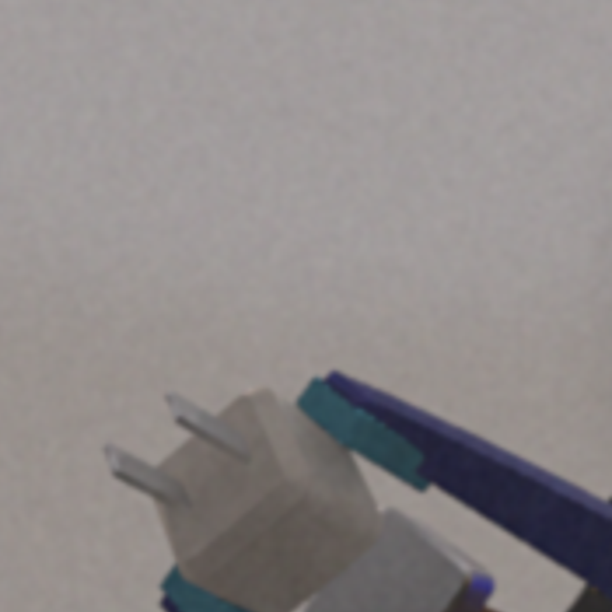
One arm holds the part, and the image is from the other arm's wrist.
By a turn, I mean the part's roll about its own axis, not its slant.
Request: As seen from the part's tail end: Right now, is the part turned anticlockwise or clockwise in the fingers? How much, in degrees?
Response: Anticlockwise, 18°
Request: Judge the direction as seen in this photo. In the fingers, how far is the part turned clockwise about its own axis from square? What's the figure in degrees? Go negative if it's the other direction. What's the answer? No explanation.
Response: 18
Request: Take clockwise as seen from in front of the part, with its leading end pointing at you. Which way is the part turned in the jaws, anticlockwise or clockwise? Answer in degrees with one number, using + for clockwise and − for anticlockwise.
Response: 18
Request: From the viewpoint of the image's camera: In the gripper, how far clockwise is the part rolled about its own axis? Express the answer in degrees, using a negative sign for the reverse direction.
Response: 18
